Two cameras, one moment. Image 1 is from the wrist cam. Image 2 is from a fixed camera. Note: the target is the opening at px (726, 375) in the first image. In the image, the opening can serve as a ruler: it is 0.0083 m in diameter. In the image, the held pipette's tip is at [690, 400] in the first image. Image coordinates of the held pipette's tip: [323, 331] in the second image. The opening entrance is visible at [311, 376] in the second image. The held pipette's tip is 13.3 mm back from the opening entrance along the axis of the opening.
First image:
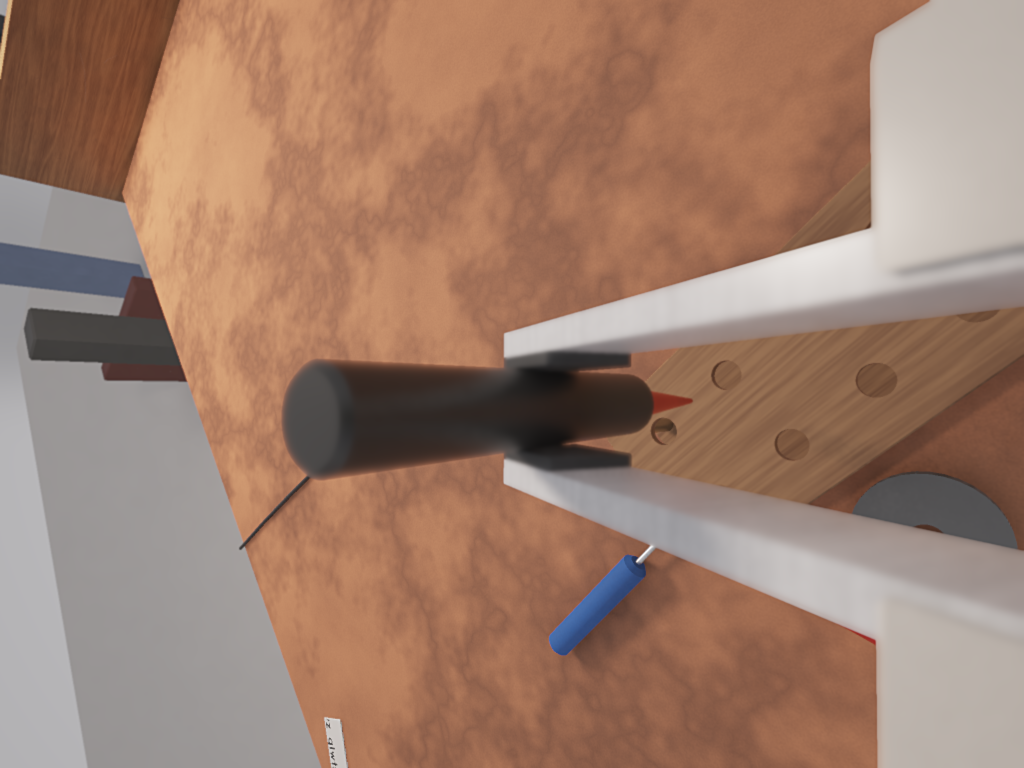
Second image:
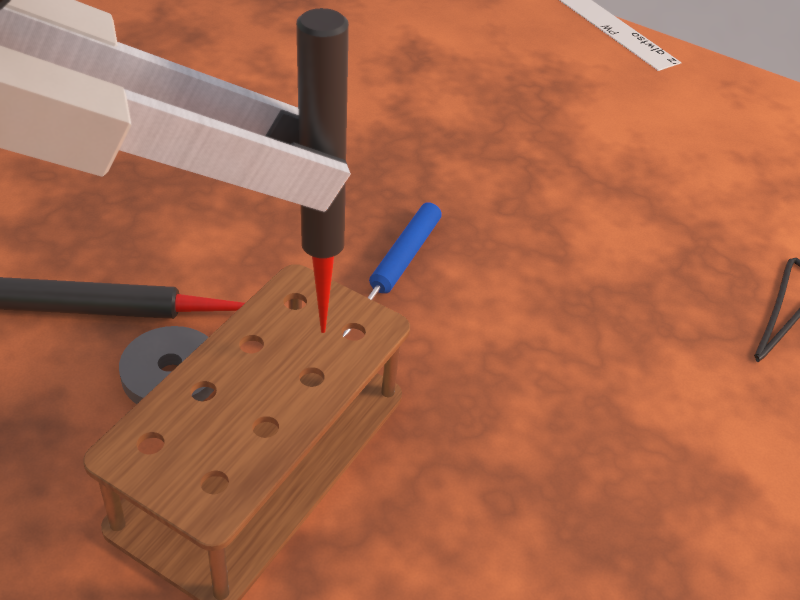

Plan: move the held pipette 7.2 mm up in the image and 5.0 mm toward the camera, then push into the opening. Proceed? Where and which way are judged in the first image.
Yes. It's already straight, so go ahead.
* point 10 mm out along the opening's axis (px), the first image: [713, 374]
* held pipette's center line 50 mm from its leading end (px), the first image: [598, 405]
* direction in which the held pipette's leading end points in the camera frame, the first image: [0.61, 0.01, 0.79]
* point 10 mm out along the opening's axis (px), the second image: [312, 356]
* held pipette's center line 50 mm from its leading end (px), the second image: [322, 213]
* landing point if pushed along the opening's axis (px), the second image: [322, 358]
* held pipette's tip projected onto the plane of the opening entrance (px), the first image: [707, 400]

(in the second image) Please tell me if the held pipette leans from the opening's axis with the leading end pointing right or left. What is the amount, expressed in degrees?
right, 1°
